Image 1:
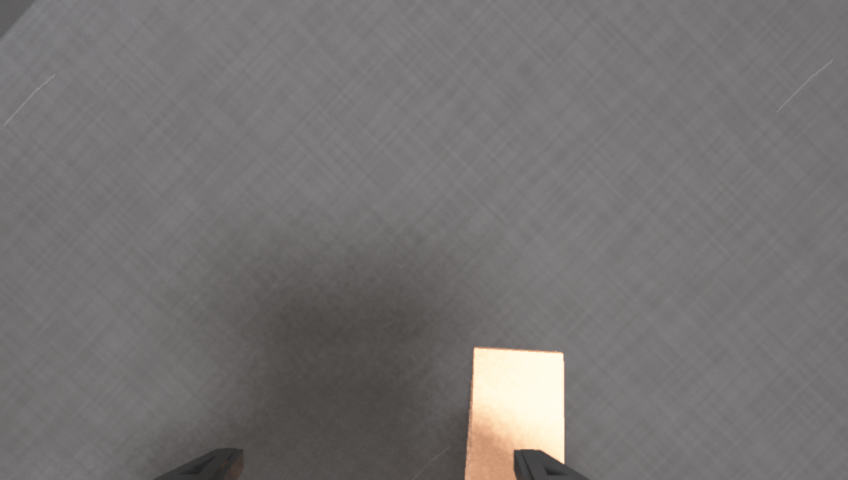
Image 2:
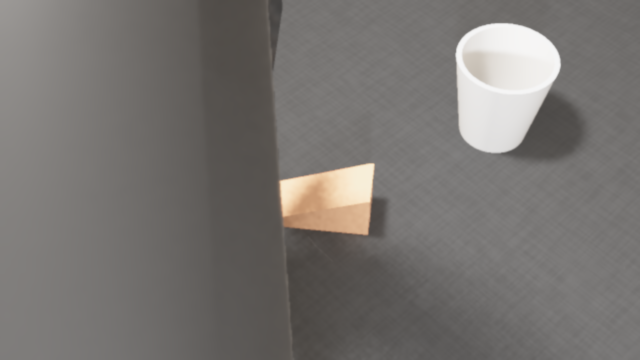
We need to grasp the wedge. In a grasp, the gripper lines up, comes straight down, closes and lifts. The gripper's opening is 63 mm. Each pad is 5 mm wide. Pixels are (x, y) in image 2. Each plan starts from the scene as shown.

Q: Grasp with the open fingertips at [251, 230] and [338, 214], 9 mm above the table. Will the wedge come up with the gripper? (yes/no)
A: no

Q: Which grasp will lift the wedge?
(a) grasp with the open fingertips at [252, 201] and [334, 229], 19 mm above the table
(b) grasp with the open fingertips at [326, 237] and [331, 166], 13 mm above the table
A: (b)

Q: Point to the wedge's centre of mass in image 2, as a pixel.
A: [329, 201]

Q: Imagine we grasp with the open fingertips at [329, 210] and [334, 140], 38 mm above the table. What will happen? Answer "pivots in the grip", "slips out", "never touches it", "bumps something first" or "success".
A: never touches it

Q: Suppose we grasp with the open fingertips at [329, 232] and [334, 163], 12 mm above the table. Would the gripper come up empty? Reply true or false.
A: false

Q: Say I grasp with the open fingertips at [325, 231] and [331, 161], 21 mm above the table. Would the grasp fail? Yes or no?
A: No

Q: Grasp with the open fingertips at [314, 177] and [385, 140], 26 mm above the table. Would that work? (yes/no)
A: no

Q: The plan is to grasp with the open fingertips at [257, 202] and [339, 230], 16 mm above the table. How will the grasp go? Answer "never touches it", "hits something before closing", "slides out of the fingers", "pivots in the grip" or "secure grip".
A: slides out of the fingers

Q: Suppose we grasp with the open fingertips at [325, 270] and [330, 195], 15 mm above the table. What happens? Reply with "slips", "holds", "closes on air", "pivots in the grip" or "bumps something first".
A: bumps something first

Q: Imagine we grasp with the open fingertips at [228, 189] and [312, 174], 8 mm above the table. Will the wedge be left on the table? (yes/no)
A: yes

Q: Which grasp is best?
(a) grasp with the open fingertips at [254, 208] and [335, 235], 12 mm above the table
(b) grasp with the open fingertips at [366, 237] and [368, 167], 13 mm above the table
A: (b)
